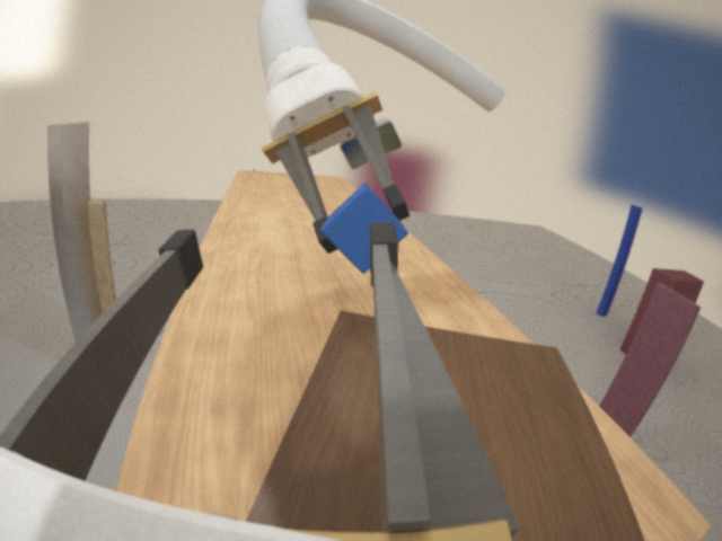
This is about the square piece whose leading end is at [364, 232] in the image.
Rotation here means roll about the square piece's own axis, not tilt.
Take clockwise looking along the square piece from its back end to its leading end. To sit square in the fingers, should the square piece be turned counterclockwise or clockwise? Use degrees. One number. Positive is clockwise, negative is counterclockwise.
-18

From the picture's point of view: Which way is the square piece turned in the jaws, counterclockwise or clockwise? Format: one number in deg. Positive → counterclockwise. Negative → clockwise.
18

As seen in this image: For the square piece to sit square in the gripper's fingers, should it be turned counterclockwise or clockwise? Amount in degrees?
Clockwise, 18 degrees
